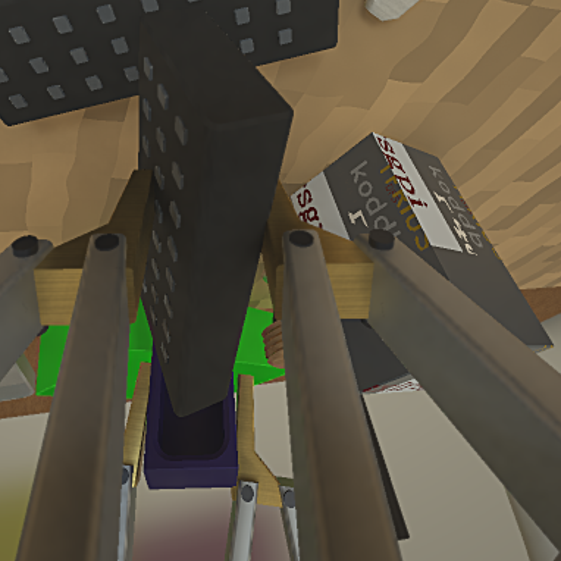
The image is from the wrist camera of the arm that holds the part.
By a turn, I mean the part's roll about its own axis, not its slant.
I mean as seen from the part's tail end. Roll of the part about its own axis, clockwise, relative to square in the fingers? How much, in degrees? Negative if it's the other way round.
-21.0

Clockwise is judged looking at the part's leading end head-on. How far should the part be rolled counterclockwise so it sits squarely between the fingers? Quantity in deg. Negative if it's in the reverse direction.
21.0

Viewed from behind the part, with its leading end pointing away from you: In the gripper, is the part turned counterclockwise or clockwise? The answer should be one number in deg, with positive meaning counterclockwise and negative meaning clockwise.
21.0

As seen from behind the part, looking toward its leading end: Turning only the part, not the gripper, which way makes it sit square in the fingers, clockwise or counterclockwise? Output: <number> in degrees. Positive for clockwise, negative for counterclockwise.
21.0
